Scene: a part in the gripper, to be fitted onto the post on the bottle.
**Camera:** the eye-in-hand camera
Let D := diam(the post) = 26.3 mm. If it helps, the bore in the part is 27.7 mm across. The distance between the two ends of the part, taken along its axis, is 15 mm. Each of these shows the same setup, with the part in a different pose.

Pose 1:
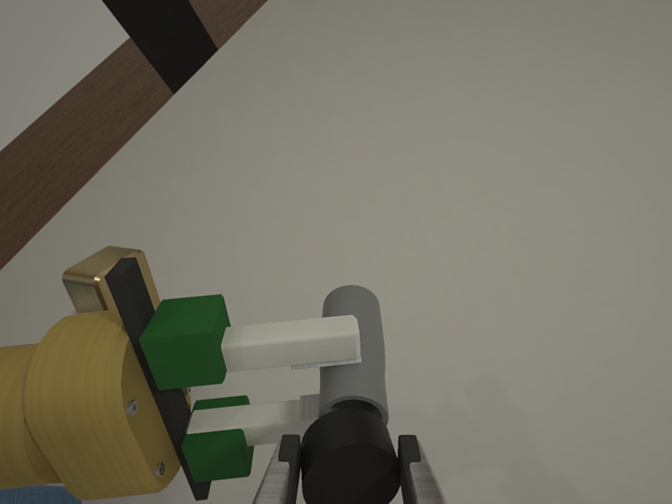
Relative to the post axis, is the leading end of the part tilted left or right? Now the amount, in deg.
Left, 8°
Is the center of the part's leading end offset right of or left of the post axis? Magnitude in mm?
Left, 2.8 mm
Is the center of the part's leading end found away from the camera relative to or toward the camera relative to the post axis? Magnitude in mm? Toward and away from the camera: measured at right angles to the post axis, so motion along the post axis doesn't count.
Toward, 0.5 mm
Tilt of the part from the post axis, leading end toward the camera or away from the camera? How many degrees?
Away, 10°
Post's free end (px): (353, 419)
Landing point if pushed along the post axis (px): (345, 418)

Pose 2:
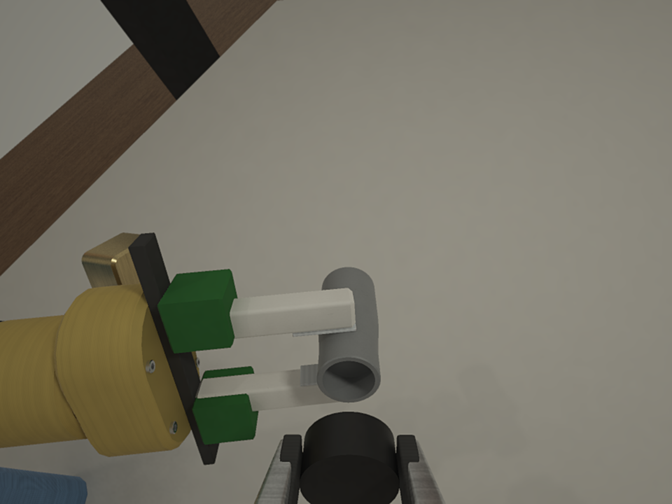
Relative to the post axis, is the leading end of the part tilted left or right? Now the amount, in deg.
0°
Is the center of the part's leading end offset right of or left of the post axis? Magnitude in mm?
0.0 mm
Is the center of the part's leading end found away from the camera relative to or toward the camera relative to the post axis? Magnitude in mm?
0.0 mm
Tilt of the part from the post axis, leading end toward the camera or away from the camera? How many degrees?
0°
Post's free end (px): (348, 380)
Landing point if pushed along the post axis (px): (348, 380)

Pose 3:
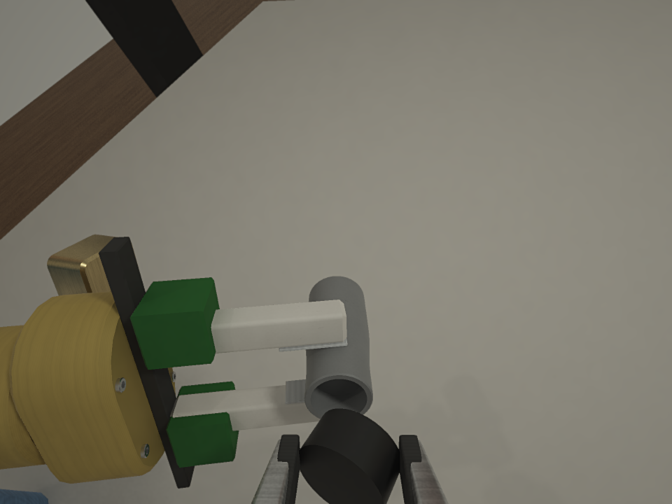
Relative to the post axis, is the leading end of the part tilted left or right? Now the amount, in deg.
Right, 30°
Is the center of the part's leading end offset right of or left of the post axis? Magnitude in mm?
Right, 6.8 mm
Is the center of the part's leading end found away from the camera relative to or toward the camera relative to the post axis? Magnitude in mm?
Away, 2.1 mm
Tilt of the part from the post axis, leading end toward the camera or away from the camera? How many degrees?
Toward, 1°
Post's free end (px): (338, 399)
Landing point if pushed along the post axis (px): (356, 403)

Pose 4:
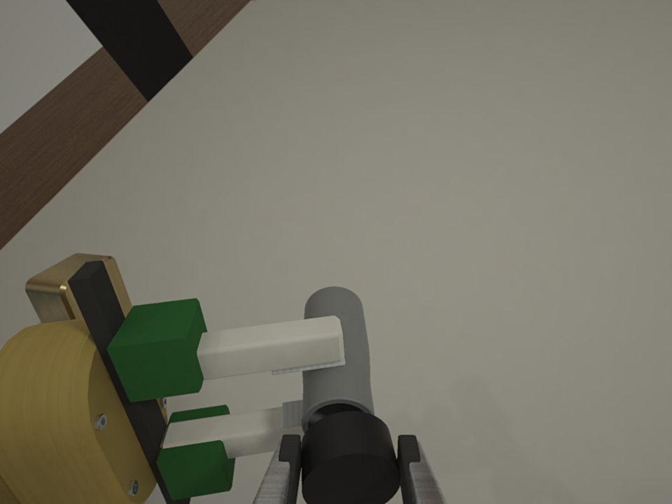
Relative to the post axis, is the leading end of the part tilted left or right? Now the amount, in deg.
Left, 4°
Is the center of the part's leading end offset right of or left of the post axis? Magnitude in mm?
Right, 2.3 mm
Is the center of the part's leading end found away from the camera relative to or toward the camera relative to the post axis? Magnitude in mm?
Away, 2.6 mm
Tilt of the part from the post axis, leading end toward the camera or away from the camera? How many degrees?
0°
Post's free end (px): (338, 424)
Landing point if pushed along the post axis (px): (345, 429)

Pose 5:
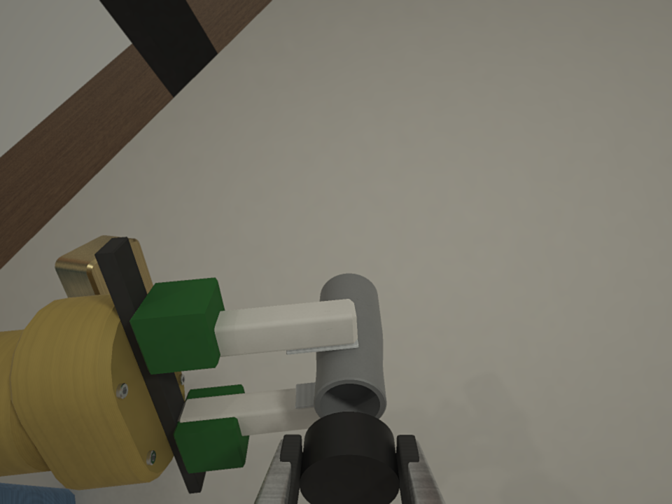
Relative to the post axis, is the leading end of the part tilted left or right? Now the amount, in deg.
0°
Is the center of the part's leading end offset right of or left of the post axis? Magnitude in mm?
Left, 0.4 mm
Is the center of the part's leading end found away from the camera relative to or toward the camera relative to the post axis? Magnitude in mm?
Away, 6.9 mm
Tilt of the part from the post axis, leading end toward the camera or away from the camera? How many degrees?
0°
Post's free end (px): (350, 405)
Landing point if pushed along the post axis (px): (348, 418)
